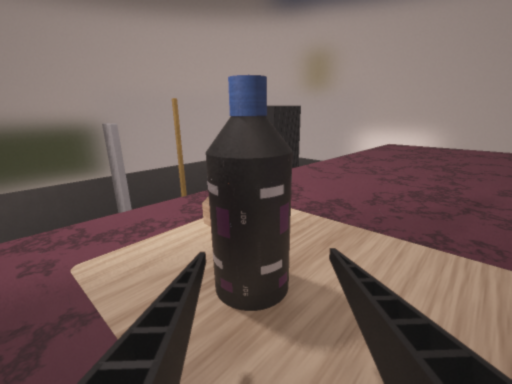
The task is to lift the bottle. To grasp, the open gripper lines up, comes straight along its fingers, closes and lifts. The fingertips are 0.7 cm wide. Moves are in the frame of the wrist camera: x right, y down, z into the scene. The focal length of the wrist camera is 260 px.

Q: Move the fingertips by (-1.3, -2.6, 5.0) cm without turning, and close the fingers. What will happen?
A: It's held firmly, and lifts cleanly.
